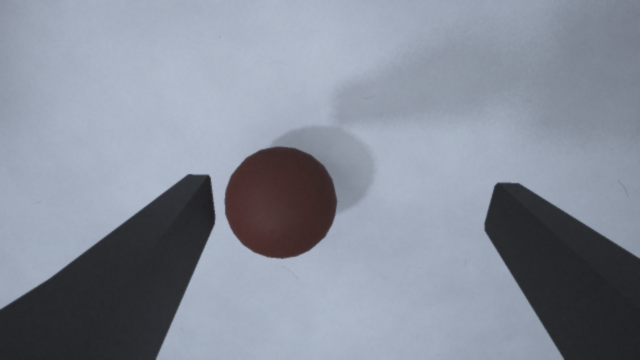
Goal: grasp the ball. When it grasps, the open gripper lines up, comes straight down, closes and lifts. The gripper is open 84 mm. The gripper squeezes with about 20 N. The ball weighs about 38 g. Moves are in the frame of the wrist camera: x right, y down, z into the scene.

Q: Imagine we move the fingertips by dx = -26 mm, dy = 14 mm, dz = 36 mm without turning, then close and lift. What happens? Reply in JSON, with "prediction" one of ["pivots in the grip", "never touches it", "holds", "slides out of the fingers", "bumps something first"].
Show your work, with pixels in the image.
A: Open fingertips: [174, 227] and [382, 232]
Their height above the table: 44 mm
Way in: clear.
The fingers overlap it by 6 mm from their tips.
They meet a corner or a slope.
That's too steep for friction to hold.
Answer: {"prediction": "slides out of the fingers"}

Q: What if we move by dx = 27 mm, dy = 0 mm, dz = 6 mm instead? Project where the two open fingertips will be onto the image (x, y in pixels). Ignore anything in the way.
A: [303, 196] and [565, 203]

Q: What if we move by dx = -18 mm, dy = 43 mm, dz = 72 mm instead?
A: [218, 277] and [386, 281]

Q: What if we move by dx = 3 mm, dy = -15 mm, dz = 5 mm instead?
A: [227, 149] and [490, 156]

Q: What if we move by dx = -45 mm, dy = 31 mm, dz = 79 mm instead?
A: [172, 250] and [333, 254]
